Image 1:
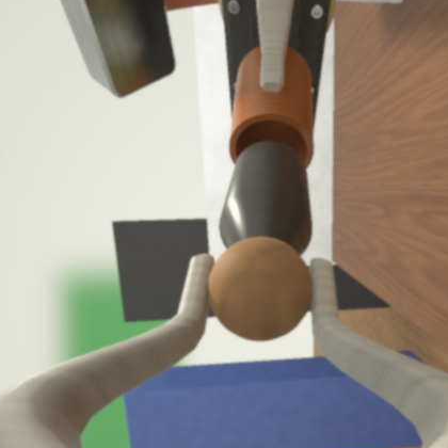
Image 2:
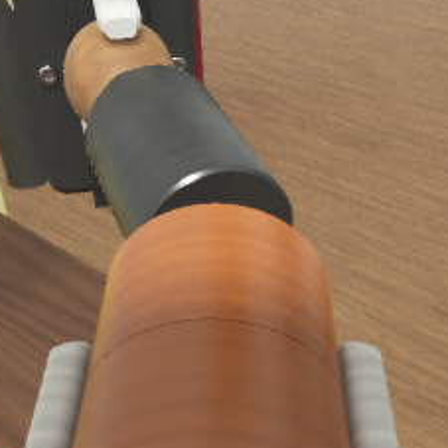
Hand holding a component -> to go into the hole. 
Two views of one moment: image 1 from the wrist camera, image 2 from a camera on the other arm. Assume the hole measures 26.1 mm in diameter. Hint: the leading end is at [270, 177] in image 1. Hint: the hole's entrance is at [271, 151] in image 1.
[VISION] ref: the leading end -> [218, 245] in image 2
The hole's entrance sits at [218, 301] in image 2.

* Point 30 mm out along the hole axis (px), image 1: [268, 215]
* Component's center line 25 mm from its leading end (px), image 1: [267, 212]
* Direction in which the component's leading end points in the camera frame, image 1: [0.01, -0.62, 0.79]
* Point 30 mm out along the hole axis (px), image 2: [222, 185]
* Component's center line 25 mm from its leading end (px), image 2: [170, 164]
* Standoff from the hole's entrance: 13.4 mm
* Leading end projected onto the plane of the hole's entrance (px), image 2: [216, 301]
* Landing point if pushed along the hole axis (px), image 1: [271, 151]

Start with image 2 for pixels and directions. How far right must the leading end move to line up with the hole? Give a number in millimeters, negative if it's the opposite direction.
0.3

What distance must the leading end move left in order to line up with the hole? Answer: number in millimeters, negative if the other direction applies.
-0.3

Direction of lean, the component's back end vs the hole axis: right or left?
Left

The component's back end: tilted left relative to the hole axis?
Yes
